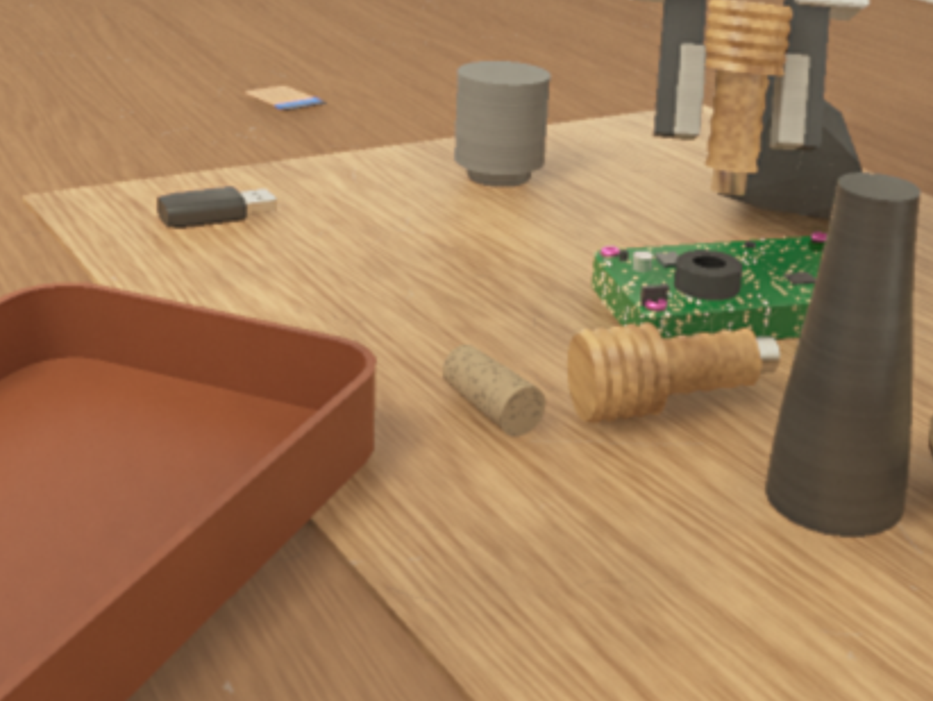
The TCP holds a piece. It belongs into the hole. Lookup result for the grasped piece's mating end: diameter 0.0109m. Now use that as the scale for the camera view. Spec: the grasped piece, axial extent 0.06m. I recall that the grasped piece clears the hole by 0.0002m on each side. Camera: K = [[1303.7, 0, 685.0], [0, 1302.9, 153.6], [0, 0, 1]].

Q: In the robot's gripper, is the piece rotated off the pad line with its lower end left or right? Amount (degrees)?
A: 1.3° left
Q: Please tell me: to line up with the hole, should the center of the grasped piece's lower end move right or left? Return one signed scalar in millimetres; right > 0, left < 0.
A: -3.4
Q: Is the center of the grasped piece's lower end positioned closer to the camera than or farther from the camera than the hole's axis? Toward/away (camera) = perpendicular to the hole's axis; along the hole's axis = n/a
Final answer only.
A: Closer
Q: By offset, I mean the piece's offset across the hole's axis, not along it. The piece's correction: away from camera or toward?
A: Away from the camera.
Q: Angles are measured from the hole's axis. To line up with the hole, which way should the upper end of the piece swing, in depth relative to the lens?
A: Toward the lens
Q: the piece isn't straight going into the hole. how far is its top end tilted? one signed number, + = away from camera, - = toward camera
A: +9.9°
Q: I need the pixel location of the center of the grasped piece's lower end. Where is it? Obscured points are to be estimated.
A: (727, 191)
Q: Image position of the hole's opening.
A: (709, 262)
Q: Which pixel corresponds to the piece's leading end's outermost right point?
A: (743, 193)
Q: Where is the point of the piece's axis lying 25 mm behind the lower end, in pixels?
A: (737, 114)
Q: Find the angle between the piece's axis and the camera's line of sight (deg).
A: 81.0
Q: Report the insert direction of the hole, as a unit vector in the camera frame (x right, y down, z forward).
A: [-0.09, 0.95, 0.30]
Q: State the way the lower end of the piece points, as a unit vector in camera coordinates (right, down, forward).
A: [-0.12, 0.98, 0.13]
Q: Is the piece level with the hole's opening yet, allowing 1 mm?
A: No
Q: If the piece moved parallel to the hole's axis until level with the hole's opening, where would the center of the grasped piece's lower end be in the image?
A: (718, 272)
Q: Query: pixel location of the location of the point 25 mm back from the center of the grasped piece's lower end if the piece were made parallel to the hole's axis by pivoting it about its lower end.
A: (735, 116)
